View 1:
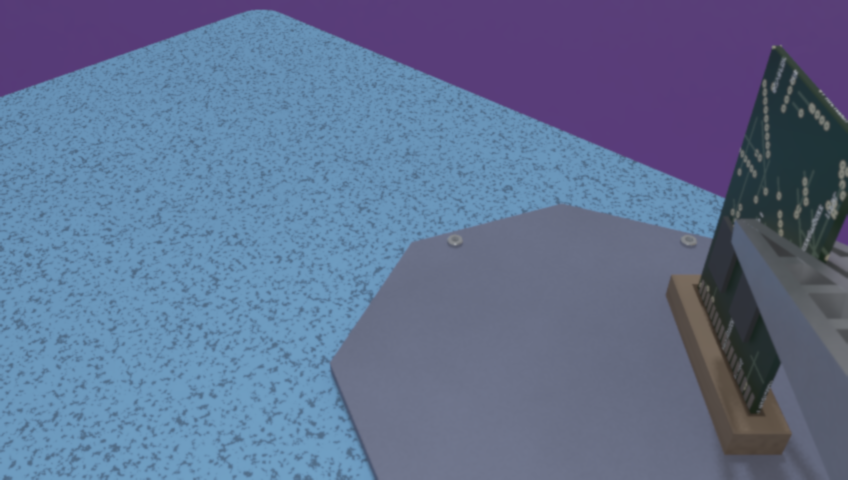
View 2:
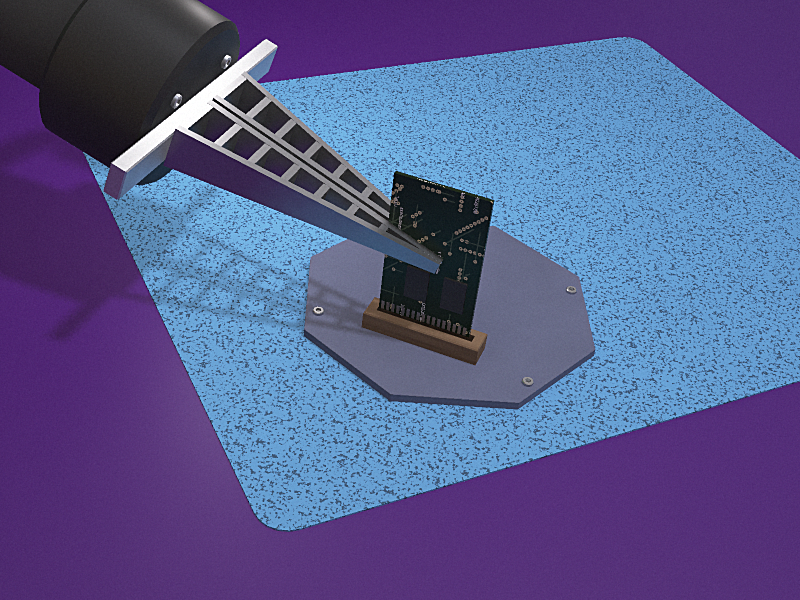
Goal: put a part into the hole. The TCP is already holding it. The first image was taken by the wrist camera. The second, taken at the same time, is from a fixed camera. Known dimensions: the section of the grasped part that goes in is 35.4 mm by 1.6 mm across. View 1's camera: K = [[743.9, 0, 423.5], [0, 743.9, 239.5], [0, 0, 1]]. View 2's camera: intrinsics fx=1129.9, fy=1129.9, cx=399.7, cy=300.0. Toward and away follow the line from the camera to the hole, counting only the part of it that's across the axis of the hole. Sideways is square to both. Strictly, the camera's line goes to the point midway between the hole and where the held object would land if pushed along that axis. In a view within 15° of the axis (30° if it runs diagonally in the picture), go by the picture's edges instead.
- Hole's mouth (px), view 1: (725, 344)
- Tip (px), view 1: (724, 345)
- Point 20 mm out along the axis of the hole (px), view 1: (752, 272)
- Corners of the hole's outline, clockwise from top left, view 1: (691, 283), (707, 283), (766, 416), (747, 416)
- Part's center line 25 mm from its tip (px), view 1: (758, 253)
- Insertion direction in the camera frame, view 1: [0.00, 0.78, 0.63]
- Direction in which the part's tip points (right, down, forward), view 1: [0.00, 0.78, 0.63]
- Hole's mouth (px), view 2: (425, 322)
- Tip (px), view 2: (424, 321)
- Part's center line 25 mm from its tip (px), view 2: (432, 266)
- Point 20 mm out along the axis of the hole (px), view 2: (431, 279)
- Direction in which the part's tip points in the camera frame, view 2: [-0.10, 0.78, 0.61]
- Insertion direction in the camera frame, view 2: [-0.10, 0.78, 0.62]
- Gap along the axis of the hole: 0.2 mm
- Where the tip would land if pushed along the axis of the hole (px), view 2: (423, 321)
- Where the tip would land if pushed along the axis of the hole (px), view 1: (724, 346)

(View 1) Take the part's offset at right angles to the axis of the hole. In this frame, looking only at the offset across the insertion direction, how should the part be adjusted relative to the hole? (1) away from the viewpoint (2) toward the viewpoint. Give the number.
1

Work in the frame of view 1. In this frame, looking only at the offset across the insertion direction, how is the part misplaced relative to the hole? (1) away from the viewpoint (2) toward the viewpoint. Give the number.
2

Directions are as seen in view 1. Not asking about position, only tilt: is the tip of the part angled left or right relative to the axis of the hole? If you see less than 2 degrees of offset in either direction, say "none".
none
